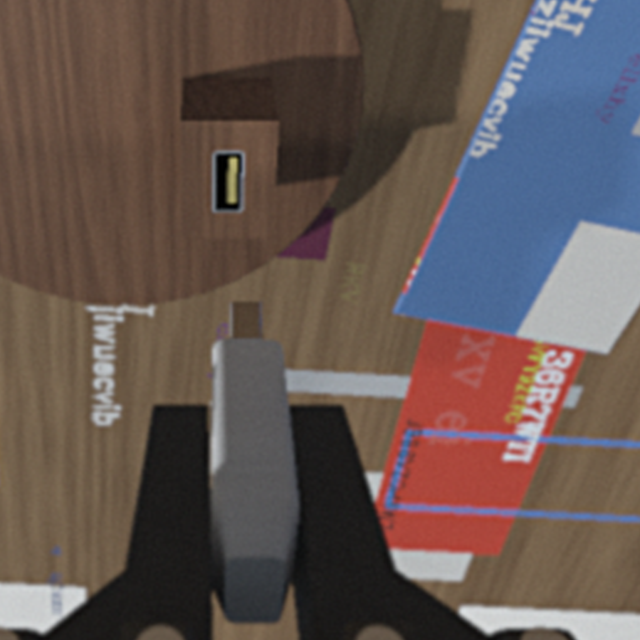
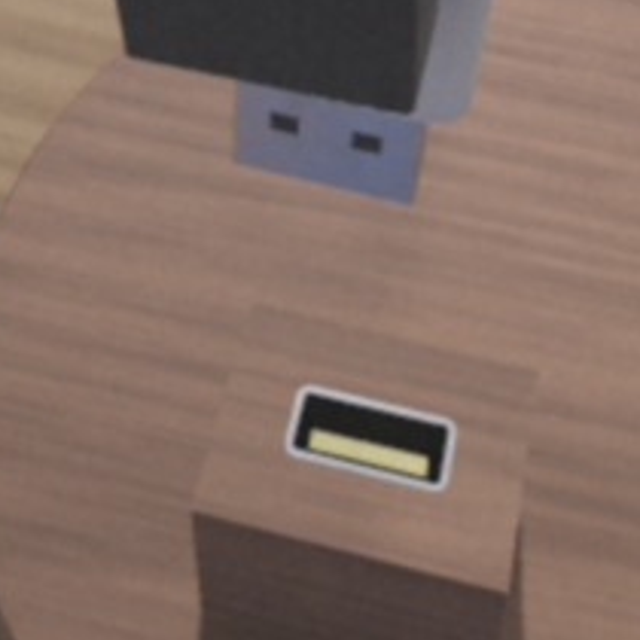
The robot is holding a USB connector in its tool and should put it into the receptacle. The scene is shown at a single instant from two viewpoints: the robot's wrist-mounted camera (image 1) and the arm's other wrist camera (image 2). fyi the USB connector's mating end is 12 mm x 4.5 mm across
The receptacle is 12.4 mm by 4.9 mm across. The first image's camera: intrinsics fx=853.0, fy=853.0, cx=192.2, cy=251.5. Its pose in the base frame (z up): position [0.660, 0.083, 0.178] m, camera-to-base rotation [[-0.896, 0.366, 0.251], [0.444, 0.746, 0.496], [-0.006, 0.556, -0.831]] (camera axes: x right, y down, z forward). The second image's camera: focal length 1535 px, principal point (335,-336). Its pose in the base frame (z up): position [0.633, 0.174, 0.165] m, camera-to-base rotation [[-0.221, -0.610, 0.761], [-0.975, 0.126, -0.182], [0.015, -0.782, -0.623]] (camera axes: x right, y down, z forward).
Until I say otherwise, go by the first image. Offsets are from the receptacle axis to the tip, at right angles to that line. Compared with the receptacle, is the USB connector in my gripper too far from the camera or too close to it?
It's too far from the camera.
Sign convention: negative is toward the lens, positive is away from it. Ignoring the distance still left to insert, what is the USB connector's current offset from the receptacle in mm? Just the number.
3.8
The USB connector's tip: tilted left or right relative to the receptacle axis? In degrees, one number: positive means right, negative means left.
1.1
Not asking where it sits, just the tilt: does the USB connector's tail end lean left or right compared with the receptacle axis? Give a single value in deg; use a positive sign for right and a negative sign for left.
-1.1
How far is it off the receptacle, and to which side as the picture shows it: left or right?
1.1 mm to the right
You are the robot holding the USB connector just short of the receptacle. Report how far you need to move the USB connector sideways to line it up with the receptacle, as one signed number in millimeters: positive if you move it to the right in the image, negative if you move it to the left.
-1.1 mm
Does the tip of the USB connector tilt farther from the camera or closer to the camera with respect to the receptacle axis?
farther
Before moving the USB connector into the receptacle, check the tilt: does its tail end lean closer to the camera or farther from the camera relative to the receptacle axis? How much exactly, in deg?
1.8° closer
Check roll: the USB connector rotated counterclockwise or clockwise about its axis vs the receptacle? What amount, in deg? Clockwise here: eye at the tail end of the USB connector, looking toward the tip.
0.2° clockwise
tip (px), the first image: (244,332)
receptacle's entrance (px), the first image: (228,182)
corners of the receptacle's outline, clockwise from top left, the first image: (215,153), (242,153), (240,210), (214,210)
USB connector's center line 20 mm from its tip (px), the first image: (247,424)
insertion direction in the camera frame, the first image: [0.01, -0.56, 0.83]
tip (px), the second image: (329,157)
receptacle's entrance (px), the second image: (370,437)
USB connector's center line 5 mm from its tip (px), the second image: (333,110)
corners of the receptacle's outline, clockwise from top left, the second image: (304,390), (450,426), (440,486), (290,448)
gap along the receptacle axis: 40.1 mm
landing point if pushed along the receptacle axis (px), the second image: (323,442)
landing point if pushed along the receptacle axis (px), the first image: (234,199)
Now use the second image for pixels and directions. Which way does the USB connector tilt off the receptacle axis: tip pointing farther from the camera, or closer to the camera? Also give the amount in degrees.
0.9° closer
